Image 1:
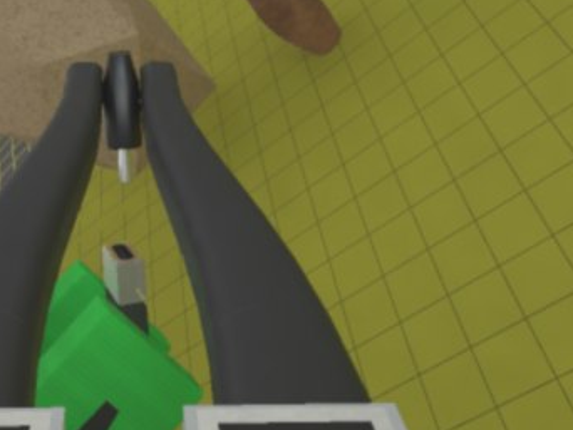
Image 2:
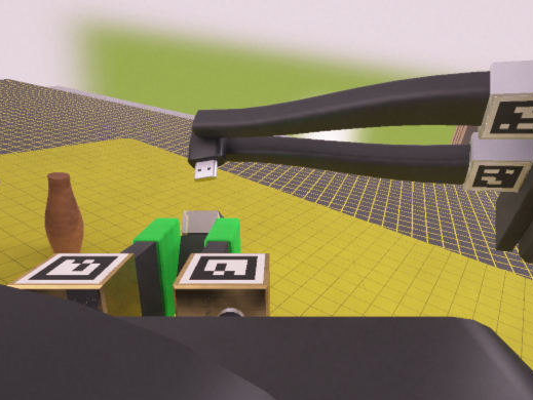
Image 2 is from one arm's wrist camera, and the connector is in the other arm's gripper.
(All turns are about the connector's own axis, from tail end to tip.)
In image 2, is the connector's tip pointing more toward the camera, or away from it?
toward
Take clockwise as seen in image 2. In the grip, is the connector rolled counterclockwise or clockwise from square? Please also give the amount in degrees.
0°
